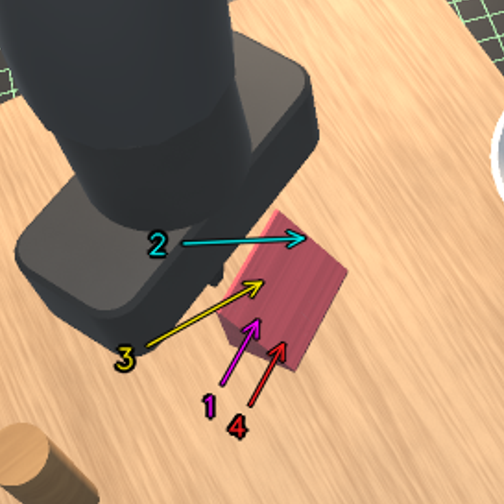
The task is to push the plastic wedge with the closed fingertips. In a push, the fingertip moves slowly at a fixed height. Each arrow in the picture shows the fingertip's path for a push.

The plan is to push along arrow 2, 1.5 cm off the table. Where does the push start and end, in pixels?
From (183, 243) to (303, 238)

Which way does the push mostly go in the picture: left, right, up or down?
right

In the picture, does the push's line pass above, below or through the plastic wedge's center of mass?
Above it

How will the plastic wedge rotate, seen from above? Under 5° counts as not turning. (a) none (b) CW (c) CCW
b
